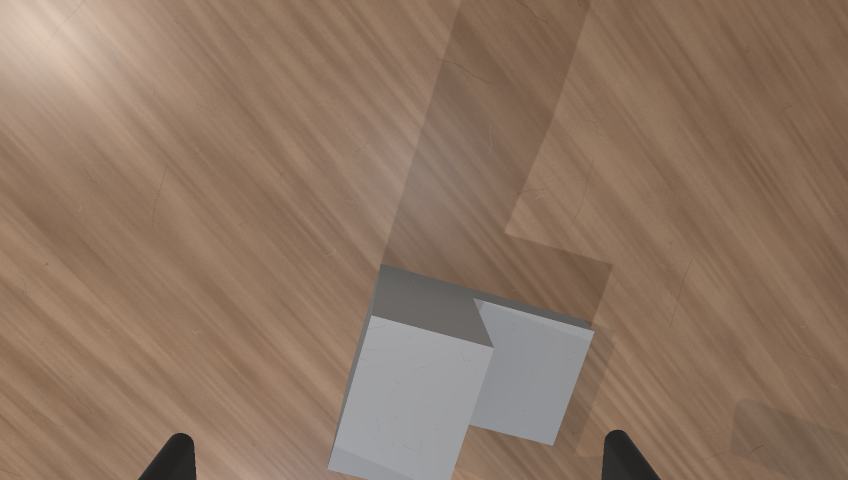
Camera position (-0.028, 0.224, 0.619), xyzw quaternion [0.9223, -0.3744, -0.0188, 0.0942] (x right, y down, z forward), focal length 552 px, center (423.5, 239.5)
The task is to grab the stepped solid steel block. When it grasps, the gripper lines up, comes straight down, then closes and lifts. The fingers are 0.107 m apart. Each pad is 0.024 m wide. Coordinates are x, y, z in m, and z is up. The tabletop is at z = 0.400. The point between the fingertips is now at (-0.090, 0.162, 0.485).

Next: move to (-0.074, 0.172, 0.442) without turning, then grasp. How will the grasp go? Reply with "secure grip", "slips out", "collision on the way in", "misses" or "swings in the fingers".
swings in the fingers

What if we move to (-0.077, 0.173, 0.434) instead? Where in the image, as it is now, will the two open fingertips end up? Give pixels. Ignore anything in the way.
(253, 338) and (557, 337)

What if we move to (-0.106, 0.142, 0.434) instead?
(261, 449) and (553, 446)

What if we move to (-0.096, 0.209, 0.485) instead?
(41, 368) and (465, 367)

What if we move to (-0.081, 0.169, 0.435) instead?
(253, 356) and (556, 355)
